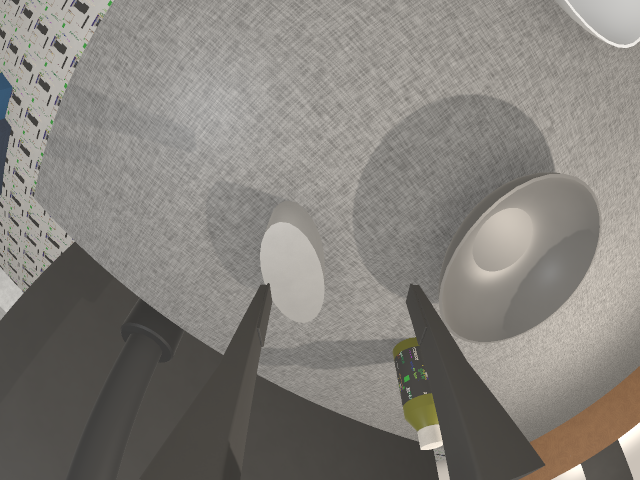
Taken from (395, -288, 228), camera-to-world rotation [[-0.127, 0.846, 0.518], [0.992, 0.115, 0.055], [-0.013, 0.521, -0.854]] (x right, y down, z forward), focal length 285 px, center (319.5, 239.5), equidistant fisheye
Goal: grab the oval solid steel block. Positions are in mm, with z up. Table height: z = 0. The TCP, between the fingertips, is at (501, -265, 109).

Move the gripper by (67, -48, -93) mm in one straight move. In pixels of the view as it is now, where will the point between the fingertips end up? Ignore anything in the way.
(274, 274)

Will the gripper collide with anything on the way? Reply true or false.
true

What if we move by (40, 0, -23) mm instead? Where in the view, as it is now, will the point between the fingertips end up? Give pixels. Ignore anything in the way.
(329, 313)

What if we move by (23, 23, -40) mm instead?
(363, 282)

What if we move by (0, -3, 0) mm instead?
(335, 293)

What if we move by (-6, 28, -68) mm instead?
(373, 230)

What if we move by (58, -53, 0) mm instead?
(249, 345)

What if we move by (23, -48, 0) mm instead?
(255, 312)

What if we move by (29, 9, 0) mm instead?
(346, 328)

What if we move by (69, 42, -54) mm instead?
(371, 314)
